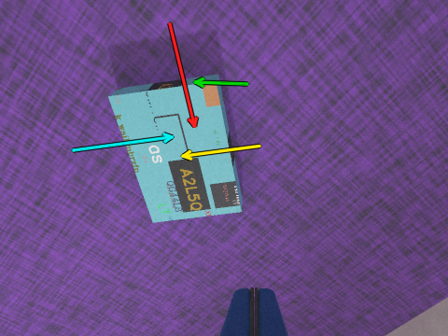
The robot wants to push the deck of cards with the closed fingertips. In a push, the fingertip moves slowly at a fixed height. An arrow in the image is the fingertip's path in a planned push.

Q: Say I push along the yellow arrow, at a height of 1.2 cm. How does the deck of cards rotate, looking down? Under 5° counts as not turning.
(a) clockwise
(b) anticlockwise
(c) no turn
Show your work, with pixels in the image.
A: The push goes from (259, 146) to (183, 156).
In the image, it goes mostly left.
The center of mass is at (183, 153).
The push's line passes through the center of mass.
Pushing left, through the center of mass, slides it with almost no turn.
Answer: c
